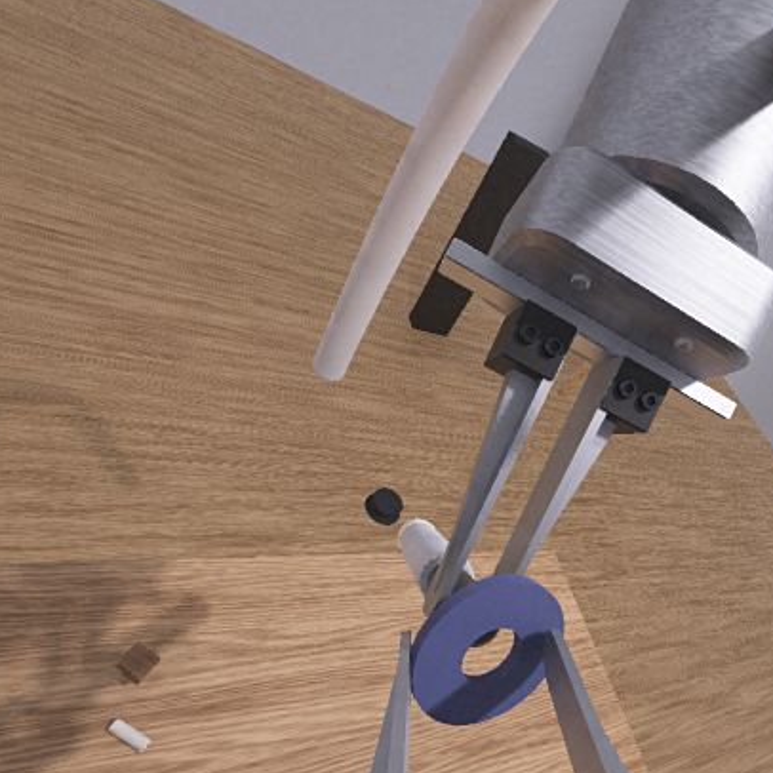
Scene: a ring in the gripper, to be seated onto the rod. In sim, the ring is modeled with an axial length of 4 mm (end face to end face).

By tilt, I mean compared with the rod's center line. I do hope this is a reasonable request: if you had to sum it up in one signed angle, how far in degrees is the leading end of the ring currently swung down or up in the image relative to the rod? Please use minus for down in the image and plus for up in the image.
+15°
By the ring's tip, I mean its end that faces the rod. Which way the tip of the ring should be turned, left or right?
It should be turned to the right.
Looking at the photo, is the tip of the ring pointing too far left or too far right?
It's pointing too far left.
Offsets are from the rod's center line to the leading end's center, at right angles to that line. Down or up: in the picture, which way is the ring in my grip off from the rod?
down
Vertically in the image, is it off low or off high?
Low
